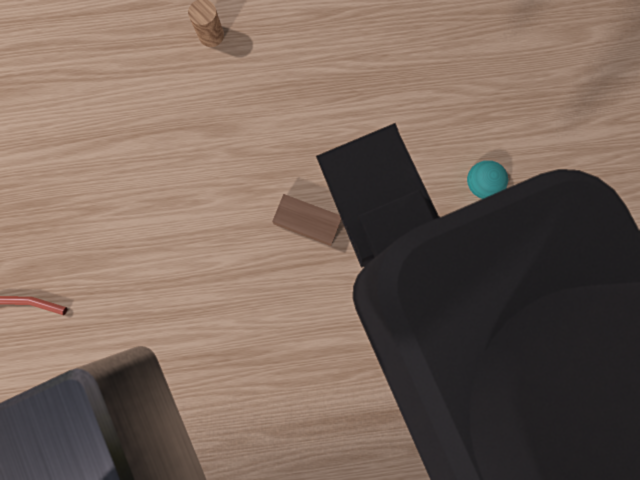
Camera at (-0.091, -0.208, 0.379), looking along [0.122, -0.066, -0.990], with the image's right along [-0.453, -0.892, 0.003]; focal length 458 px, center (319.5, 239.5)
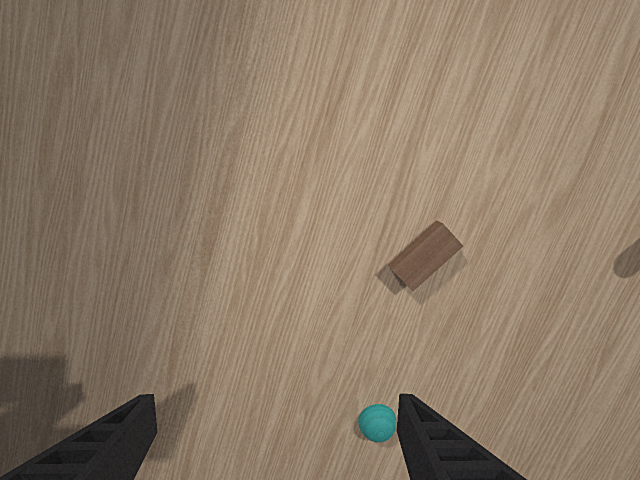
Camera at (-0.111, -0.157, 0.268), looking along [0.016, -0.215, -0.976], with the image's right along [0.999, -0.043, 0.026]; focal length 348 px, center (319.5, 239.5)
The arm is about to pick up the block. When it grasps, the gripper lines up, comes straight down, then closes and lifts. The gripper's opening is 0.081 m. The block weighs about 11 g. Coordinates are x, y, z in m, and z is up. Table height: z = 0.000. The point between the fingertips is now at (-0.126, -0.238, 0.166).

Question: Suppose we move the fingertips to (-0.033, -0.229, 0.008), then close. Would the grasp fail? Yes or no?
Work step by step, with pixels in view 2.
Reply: Open fingertips: (363, 253) and (466, 254)
Their height above the table: 0.008 m
Way in: clear.
The fingers overlap it by 0.007 m from their tips.
Width at the pads: 0.039 m
Once gripped, the pads press on it head-on.
Weight: about 11 g
Center of mass: (424, 255), 0.002 m horizontally from the middle of where it's gripped
The pads can hold that.
Answer: No
